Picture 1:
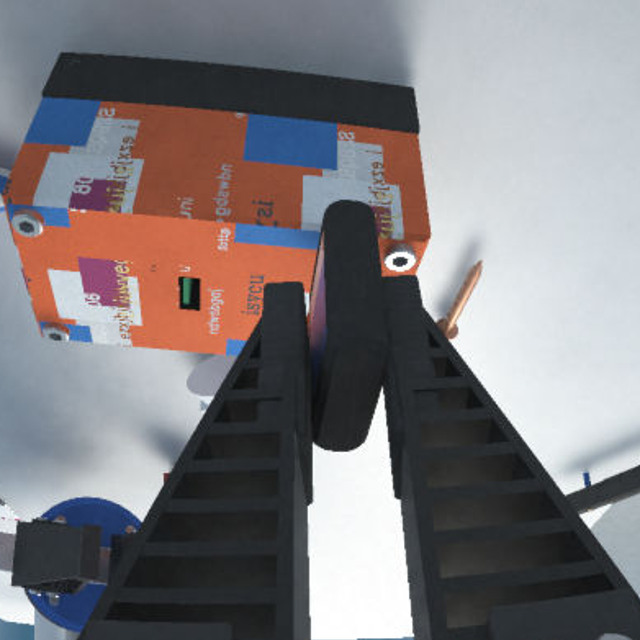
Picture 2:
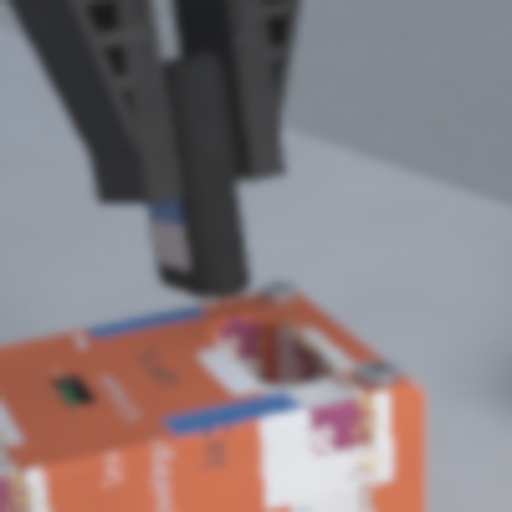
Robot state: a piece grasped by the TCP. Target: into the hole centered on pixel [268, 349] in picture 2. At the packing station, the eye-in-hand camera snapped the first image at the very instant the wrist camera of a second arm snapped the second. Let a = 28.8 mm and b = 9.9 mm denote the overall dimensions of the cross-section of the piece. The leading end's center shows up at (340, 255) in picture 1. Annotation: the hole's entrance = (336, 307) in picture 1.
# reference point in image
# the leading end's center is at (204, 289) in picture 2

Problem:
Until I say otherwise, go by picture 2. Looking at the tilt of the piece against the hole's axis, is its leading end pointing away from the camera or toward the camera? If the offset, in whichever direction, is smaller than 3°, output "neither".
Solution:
toward

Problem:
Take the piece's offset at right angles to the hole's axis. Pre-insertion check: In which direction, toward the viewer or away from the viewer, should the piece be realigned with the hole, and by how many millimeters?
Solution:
Toward the viewer, 20.4 mm

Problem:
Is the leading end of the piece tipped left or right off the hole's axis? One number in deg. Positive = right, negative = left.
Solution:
4

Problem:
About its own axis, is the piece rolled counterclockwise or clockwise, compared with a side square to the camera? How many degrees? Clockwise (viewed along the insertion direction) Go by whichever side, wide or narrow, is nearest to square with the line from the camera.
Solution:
counterclockwise, 17°

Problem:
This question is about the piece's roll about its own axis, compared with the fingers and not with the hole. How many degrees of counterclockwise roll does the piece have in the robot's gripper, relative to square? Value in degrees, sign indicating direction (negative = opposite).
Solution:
-11
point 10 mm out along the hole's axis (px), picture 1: (336, 344)
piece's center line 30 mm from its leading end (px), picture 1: (346, 366)
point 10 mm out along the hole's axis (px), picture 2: (265, 290)
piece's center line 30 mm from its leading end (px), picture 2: (177, 111)
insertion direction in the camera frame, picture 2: [0.09, 0.85, 0.52]
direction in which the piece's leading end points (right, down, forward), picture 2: [0.16, 0.92, 0.35]
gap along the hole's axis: 3.7 mm
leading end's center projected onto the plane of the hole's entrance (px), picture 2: (206, 309)
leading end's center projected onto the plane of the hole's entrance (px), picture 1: (340, 241)

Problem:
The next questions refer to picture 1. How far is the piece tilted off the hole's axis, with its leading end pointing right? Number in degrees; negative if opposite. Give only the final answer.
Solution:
-1
